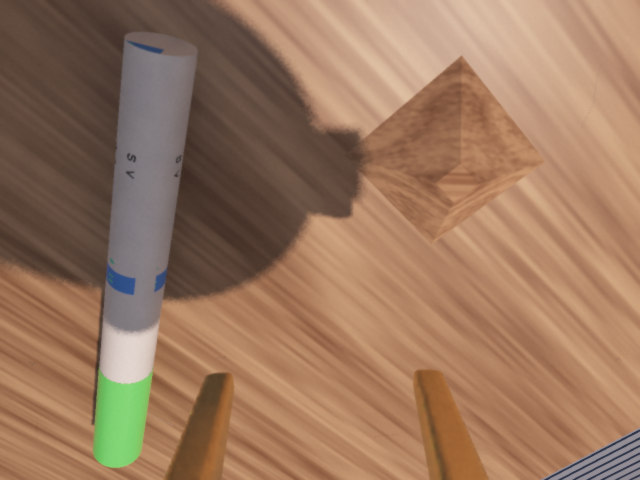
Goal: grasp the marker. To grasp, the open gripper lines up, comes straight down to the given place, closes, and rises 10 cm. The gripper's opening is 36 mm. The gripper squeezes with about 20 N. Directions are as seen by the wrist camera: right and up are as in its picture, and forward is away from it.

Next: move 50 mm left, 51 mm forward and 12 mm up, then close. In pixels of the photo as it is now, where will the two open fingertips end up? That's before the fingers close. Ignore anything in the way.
(85, 295) and (210, 293)

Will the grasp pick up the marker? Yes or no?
Yes

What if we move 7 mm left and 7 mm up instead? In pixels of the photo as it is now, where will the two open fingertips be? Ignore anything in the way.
(196, 344) and (376, 341)

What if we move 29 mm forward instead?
(252, 353) and (395, 350)
